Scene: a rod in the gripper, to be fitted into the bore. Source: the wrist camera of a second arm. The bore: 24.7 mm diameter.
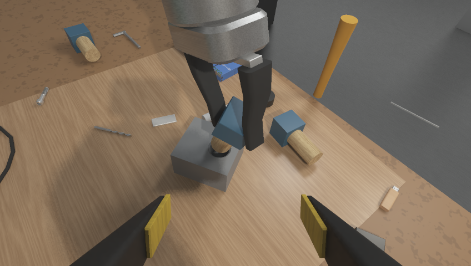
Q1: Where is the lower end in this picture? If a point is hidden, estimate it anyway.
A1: (220, 143)
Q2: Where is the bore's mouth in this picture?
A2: (219, 148)
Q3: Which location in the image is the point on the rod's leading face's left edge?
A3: (211, 141)
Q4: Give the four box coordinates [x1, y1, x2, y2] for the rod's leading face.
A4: [211, 133, 230, 152]
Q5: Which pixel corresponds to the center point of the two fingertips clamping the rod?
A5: (236, 133)
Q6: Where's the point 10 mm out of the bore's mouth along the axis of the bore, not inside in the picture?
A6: (219, 143)
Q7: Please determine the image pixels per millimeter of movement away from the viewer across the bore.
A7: 0.7
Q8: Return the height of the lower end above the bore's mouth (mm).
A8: 8.7 mm
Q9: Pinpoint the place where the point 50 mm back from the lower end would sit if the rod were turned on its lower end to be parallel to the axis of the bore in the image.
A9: (222, 115)
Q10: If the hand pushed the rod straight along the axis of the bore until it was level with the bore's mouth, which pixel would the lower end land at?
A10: (220, 147)
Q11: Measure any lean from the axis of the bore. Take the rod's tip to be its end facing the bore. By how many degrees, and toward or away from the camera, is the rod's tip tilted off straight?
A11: 16 degrees, away from the camera.
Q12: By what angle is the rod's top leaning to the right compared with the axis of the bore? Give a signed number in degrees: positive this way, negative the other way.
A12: 14
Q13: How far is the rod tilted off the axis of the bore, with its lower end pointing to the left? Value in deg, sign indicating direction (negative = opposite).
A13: 14
